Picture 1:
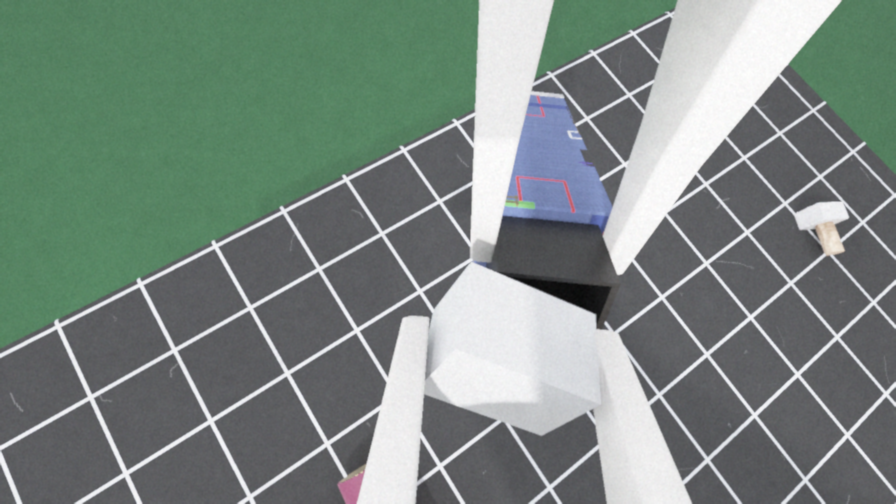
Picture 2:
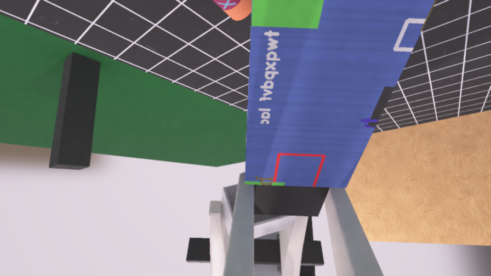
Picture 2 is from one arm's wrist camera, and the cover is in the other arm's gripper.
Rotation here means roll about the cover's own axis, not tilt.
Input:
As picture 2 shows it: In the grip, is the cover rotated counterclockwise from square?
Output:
Yes
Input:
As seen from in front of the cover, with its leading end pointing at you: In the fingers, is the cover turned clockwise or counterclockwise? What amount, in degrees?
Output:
Counterclockwise, 19°
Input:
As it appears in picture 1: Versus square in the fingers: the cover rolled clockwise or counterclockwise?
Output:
Clockwise
